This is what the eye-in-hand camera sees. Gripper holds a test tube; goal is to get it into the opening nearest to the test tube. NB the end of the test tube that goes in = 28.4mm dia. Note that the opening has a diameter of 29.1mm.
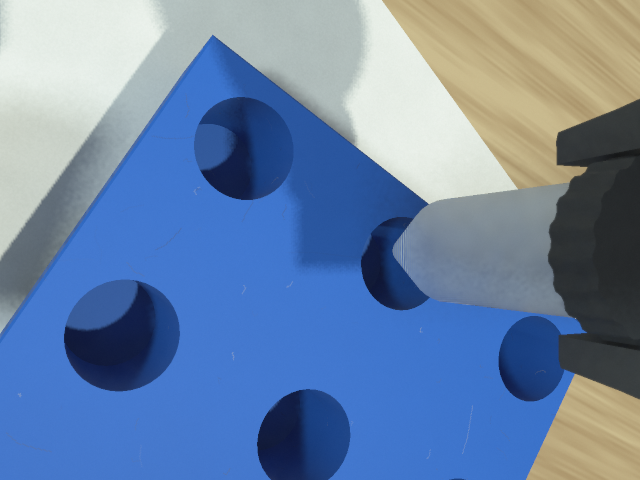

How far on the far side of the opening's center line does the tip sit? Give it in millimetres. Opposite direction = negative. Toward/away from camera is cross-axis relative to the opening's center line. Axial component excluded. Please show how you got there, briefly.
Tip at [402, 250], opening at [402, 263]
Gap along the axis ≈ 0.2 mm
Pushed straight in, it lands at [402, 250]
Its miss has a component of 0.7 px to the near side
Scale that way ≈ 2.81 px/mm
Offset = 0.7 / 2.81 = 0.2 mm
=> -0.2
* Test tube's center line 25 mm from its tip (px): [448, 250]
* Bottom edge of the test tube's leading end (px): [402, 262]
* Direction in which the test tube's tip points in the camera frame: [-0.39, 0.02, 0.92]
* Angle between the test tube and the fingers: 0°
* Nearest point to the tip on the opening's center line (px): [403, 263]
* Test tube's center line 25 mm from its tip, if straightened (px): [448, 250]
